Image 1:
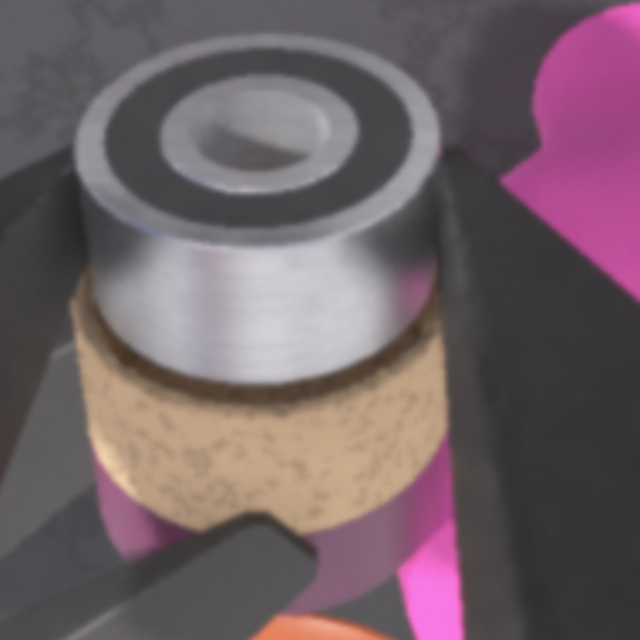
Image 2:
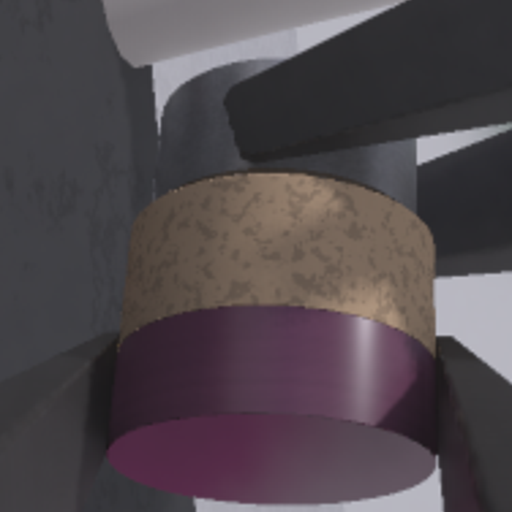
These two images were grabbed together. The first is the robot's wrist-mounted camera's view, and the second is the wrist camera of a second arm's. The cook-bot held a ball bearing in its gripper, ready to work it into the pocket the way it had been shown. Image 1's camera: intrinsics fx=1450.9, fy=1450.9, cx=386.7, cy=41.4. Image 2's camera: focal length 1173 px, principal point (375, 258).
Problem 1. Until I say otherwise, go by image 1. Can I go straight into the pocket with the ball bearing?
Yes. It's lined up and straight, so push it straight in.
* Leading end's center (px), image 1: (265, 257)
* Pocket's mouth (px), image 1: (265, 271)
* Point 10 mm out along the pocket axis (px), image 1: (263, 209)
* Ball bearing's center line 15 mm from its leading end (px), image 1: (261, 161)
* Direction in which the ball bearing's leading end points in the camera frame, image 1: [-0.01, 0.84, 0.54]
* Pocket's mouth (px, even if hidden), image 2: (283, 247)
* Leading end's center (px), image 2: (284, 234)
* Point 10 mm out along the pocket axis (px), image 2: (286, 193)
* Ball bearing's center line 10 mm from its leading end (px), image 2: (286, 180)
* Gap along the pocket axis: 2.3 mm
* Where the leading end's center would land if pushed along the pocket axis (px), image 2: (283, 247)
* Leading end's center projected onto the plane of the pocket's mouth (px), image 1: (265, 271)
